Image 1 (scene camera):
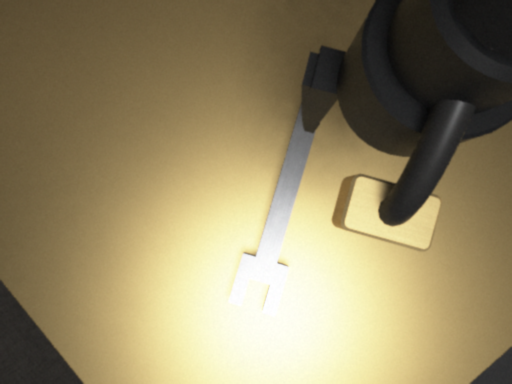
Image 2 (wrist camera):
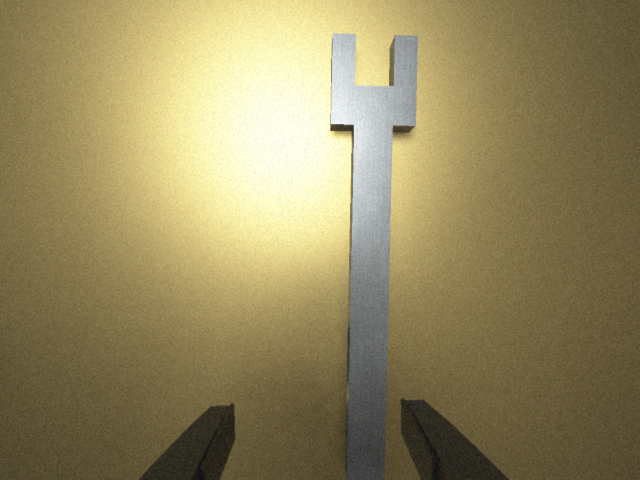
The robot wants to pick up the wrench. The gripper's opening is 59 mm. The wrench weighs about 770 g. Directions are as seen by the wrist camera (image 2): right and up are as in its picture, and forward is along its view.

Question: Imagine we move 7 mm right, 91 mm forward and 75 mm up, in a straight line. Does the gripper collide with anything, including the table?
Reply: Yes

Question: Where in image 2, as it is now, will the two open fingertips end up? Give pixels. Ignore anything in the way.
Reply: [282, 222] and [376, 220]

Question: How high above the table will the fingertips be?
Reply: 4 mm

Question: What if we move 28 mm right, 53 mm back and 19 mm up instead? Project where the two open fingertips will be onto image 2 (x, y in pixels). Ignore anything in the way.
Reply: [308, 468] and [604, 458]

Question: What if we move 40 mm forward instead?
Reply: [256, 375] and [380, 371]

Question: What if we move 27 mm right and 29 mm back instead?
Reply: [308, 478] and [525, 471]

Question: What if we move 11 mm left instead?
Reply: [204, 421] and [370, 416]

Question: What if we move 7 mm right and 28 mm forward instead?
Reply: [267, 386] and [401, 382]

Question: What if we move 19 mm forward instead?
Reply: [246, 396] and [389, 392]
